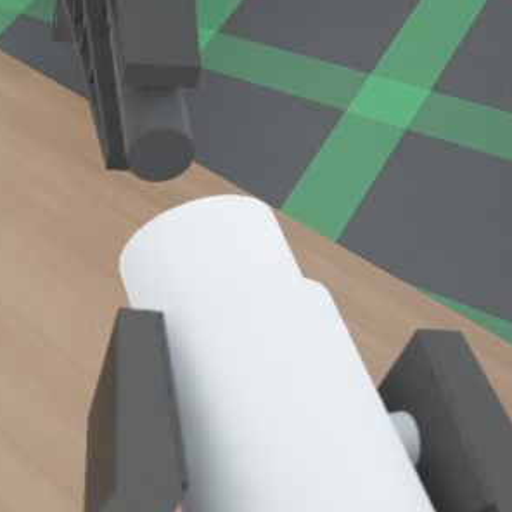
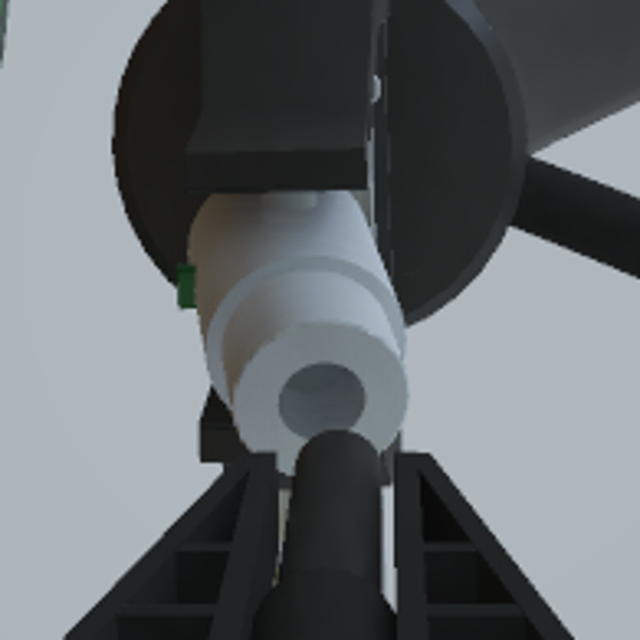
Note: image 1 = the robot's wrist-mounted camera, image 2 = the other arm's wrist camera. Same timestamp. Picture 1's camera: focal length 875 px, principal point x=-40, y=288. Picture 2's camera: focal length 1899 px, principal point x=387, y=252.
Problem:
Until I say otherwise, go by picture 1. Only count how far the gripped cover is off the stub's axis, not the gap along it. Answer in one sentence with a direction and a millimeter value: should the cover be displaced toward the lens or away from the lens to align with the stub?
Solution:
It should be displaced 3 mm toward the lens.

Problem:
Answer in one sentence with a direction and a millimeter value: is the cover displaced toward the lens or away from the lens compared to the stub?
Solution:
It is displaced 3 mm away from the lens.

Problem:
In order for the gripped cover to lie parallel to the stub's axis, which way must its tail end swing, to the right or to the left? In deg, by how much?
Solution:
9 degrees left

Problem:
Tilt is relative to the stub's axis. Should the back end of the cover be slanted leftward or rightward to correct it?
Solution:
It should be slanted leftward.

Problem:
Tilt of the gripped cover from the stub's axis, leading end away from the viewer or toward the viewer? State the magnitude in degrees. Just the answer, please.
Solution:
14 degrees toward

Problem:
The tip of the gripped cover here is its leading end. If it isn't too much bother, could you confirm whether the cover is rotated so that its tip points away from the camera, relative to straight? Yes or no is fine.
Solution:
No

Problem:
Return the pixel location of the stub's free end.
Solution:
x=160, y=156

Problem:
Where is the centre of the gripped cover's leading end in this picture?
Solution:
x=195, y=244

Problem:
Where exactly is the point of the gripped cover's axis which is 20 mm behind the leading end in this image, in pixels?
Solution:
x=252, y=389

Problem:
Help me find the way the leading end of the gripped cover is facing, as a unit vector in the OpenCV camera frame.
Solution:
[-0.18, -0.83, 0.53]

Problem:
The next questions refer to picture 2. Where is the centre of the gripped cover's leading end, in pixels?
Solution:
x=322, y=401

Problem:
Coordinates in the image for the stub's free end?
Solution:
x=338, y=471

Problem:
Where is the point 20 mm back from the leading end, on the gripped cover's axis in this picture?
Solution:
x=298, y=318

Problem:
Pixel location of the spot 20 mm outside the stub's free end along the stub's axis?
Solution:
x=343, y=414

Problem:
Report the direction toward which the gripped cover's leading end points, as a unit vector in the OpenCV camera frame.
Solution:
[0.17, 0.41, -0.89]

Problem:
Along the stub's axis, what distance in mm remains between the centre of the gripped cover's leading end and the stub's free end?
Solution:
14 mm

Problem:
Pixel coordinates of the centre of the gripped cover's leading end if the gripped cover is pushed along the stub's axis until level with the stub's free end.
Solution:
x=317, y=441

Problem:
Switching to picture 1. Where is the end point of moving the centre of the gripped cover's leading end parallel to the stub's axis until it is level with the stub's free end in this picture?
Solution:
x=180, y=169

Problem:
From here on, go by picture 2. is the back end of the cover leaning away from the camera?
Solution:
no
